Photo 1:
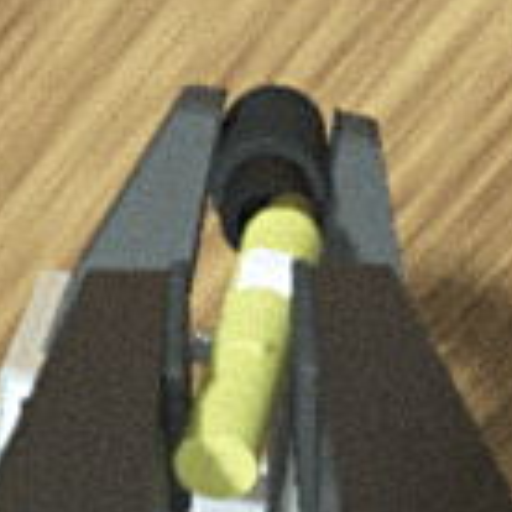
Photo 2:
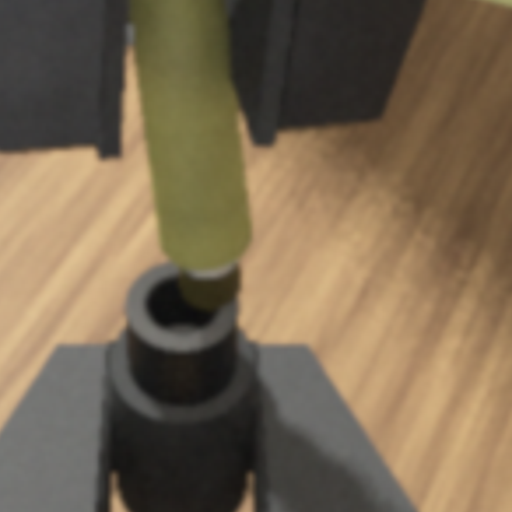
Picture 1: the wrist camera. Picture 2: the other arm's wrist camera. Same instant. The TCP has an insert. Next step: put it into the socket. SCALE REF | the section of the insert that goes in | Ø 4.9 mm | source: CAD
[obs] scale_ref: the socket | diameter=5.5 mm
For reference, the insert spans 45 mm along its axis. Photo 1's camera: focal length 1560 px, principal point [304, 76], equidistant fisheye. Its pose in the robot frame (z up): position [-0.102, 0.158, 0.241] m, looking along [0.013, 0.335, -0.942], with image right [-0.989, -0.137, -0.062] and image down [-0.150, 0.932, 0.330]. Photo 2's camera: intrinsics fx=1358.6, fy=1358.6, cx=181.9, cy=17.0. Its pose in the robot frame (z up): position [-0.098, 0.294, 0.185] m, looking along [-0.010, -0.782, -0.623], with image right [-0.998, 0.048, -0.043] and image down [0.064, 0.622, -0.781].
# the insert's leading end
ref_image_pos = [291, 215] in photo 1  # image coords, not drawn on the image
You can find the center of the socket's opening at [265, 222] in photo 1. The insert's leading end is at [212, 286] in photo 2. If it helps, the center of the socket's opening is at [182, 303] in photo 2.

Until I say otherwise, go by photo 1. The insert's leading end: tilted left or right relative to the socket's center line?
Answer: right
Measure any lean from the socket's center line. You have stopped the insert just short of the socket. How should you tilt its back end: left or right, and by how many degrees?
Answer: Right, 6°
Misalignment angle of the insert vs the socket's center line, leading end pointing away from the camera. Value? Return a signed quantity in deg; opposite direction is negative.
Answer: -1
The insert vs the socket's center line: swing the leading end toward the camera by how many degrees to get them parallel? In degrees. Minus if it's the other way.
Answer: -1
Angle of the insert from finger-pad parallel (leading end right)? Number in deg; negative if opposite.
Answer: 9
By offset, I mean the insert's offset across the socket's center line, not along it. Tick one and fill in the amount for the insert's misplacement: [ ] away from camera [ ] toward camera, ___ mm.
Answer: Toward camera, 1.2 mm
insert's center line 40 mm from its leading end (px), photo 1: [225, 434]
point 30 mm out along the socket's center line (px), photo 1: [249, 376]
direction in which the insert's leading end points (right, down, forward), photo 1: [0.12, -0.34, 0.93]
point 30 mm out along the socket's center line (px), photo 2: [182, 2]
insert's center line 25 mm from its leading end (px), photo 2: [181, 50]
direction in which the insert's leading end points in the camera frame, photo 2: [0.10, 0.77, 0.64]
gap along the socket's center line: 0.4 mm
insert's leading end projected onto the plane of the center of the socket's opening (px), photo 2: [212, 289]
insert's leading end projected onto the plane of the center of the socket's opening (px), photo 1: [291, 214]
